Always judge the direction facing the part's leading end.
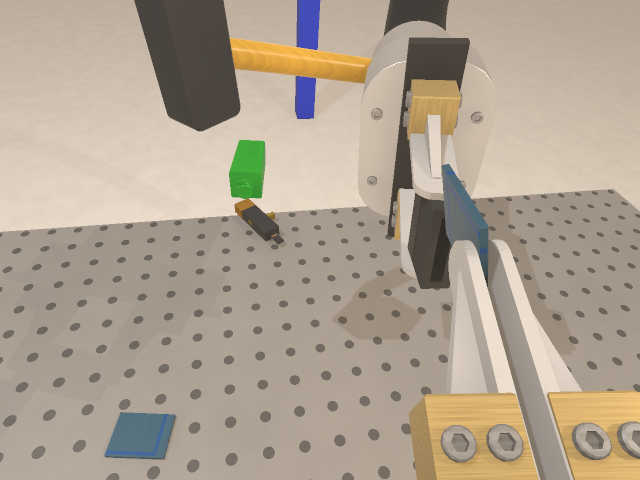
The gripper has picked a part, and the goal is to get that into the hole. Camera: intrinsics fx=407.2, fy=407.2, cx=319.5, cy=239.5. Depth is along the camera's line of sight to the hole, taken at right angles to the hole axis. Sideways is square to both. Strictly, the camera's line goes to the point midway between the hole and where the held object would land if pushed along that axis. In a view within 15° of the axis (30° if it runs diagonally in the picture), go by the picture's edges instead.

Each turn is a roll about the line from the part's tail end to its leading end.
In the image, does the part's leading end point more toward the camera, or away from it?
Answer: Away
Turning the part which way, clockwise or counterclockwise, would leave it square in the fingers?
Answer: Counterclockwise
